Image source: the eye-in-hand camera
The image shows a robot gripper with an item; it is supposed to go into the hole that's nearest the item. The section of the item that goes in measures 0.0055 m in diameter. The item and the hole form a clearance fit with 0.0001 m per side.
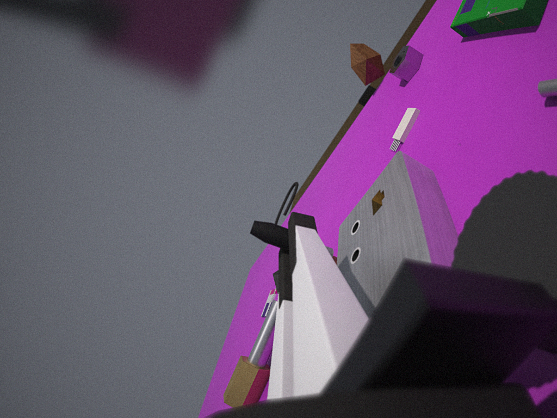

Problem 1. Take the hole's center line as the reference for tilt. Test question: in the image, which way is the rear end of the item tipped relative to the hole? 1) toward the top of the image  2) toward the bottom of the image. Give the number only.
2

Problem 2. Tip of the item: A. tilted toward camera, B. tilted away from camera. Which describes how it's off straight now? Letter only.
A

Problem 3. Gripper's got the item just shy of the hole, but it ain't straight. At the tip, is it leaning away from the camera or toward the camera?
Toward

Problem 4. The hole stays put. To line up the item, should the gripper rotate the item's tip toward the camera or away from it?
Rotate the tip 4° away from the camera.

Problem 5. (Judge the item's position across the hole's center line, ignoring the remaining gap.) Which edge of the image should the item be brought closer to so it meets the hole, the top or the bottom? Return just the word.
top
